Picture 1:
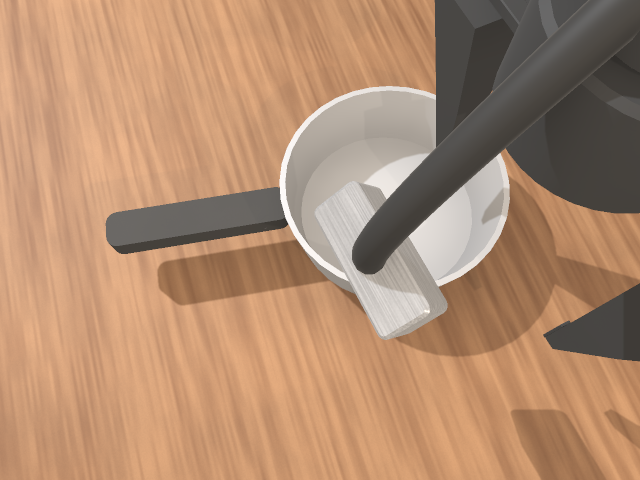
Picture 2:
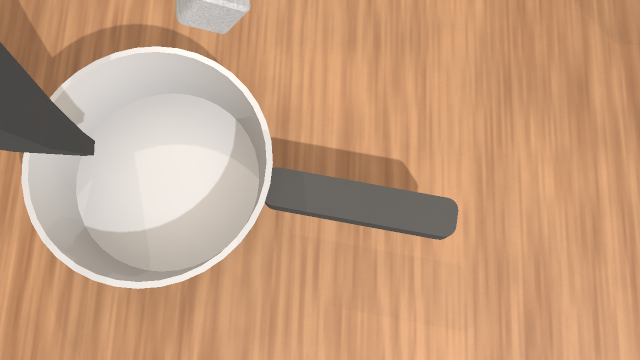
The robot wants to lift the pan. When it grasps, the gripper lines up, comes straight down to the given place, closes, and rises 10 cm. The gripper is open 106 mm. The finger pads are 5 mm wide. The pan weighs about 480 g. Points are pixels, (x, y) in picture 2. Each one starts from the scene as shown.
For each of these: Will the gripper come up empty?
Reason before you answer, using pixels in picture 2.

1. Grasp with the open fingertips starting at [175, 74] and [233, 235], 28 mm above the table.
Way in: a finger hits the pan at [169, 54].
Answer: Yes.

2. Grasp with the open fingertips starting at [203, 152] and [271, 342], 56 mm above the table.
Way in: clear.
Between the pads: nothing. They close 9 mm short of it.
Answer: Yes.
